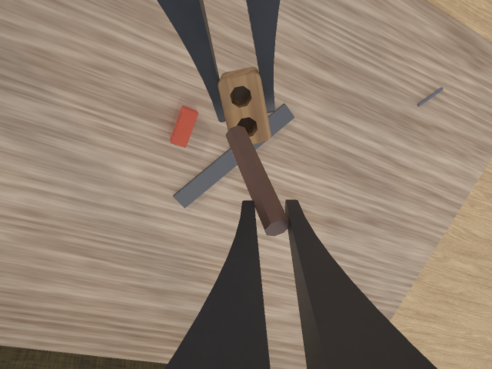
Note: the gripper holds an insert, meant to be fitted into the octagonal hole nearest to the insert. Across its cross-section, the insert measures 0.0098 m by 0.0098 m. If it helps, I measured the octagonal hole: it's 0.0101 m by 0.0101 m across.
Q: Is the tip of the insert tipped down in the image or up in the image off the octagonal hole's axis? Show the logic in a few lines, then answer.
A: Tip at (236, 134)
50 mm back along its center line: (272, 216)
If it were straight, that would be at (234, 173)
The difference has a component of 50.6 px down in the image
At about 2.42 px/mm, that's 50.6 / 2.42 = 20.9 mm
Its rear end leans asin(20.9 / 50) = 25° that way, so its tip points up in the image
=> up
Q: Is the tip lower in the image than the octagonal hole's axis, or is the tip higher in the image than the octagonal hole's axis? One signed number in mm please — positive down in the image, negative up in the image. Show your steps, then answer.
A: Tip at (236, 134), octagonal hole at (247, 127)
Gap along the axis ≈ 14.8 mm
Pushed straight in, it lands at (236, 126)
Its miss has a component of 1.4 px up in the image
Scale that way ≈ 1.92 px/mm
Offset = 1.4 / 1.92 = 0.7 mm
=> -0.7
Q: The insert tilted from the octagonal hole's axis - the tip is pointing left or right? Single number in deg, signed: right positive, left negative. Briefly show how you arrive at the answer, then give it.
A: Tip at (236, 134)
50 mm back along its center line: (272, 216)
If it were straight, that would be at (234, 173)
The difference has a component of 39.0 px right
At about 2.68 px/mm, that's 39.0 / 2.68 = 14.6 mm
Its rear end leans asin(14.6 / 50) = 17° that way, so its tip points left
=> -17
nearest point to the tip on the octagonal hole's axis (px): (247, 135)
